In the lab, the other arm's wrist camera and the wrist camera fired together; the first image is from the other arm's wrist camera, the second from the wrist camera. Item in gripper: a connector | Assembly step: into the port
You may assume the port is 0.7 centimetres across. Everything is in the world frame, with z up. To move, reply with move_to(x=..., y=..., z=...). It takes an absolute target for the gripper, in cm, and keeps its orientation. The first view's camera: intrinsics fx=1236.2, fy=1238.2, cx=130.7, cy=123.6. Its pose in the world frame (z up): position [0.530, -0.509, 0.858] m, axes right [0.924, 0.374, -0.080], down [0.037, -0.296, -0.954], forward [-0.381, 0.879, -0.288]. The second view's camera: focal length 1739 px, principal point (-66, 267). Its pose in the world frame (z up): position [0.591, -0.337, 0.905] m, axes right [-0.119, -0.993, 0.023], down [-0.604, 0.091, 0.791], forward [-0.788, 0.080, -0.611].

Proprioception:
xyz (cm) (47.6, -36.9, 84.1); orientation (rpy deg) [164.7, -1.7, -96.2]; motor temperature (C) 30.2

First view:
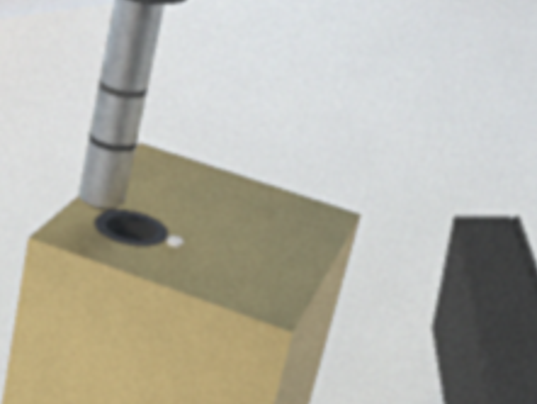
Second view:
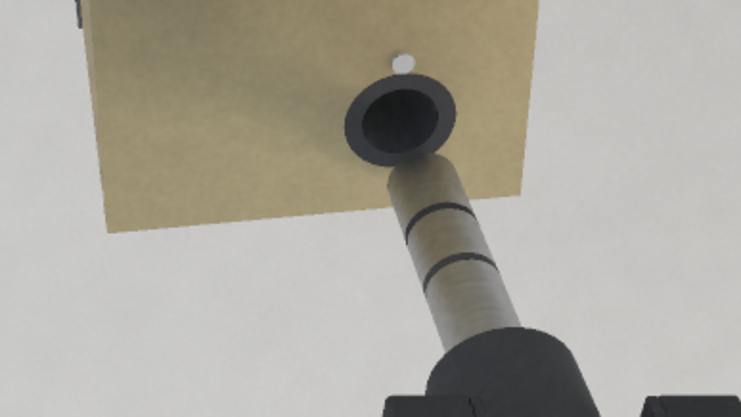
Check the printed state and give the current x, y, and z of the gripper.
(47.6, -36.9, 84.1)
